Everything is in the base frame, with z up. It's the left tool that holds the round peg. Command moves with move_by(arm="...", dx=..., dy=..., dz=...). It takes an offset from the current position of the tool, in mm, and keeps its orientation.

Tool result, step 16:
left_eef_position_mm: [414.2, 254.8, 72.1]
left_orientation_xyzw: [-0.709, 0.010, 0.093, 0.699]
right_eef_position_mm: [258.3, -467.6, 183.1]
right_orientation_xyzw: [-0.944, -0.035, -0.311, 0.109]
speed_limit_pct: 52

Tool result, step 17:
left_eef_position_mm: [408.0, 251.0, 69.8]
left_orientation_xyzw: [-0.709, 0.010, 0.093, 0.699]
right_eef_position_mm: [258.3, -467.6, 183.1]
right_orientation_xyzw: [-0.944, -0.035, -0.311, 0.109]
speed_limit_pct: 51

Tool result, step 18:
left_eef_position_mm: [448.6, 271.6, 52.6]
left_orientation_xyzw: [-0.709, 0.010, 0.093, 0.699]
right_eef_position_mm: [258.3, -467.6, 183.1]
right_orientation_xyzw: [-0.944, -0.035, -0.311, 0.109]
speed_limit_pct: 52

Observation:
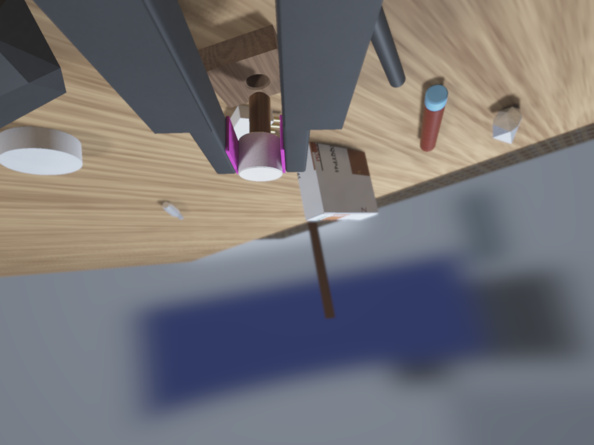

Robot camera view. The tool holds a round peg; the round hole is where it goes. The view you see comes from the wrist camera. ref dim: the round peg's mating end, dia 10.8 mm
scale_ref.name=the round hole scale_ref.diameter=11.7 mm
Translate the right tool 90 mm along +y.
move_by(arm="right", dx=0.0, dy=90.0, dz=0.0)

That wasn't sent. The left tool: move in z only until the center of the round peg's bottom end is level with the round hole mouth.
move_by(arm="left", dx=0.0, dy=0.0, dz=-8.2)

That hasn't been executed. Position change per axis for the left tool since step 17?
[40.6, 20.6, -17.2]
